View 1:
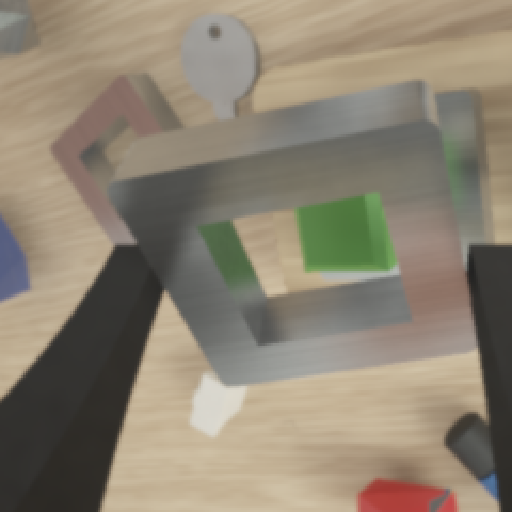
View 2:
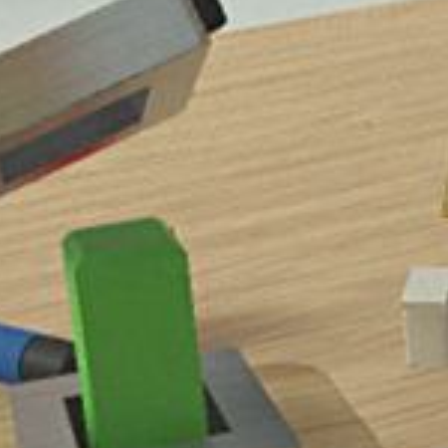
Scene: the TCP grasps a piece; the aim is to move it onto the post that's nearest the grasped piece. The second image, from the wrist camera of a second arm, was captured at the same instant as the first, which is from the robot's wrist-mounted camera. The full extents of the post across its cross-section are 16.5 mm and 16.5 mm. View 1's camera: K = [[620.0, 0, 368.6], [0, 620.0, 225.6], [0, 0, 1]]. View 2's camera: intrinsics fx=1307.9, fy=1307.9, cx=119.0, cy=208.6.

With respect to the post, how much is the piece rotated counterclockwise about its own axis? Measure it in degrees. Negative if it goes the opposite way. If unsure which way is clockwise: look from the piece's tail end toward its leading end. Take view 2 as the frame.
0.4
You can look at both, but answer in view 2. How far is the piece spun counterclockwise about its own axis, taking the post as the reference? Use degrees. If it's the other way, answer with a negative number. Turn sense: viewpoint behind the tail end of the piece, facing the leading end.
0.4
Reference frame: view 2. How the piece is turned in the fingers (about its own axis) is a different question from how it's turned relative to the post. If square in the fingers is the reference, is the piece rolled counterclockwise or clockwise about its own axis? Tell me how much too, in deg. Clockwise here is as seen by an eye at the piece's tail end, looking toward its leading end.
counterclockwise, 12.8°
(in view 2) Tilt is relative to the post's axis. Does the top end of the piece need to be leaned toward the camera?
Yes
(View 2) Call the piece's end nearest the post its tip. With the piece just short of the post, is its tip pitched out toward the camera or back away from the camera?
Out toward the camera
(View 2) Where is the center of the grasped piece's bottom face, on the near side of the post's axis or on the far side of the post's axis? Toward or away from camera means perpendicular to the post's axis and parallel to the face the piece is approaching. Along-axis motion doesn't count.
near side
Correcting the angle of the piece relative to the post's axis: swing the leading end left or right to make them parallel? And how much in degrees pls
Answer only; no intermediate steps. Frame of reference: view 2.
left, 18.3°
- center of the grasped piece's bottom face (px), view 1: (317, 228)
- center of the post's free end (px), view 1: (334, 230)
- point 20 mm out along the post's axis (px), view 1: (278, 267)
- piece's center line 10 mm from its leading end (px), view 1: (312, 277)
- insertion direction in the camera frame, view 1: [0.35, -0.26, 0.90]
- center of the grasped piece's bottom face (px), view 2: (73, 137)
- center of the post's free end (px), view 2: (120, 234)
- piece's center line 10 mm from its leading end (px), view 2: (43, 75)
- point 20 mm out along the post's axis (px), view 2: (103, 103)
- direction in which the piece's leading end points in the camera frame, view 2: [0.44, 0.89, -0.12]
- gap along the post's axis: 17 mm
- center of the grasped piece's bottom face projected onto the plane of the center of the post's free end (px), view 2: (88, 250)
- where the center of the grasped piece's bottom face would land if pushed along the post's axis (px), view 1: (359, 202)
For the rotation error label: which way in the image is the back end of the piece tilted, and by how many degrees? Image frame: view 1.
Right, 19.1°
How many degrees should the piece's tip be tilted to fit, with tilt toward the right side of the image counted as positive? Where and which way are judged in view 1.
19.1°
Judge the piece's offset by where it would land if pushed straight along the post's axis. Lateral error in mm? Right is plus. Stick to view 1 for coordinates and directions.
5 mm
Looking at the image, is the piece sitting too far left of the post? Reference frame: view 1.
No
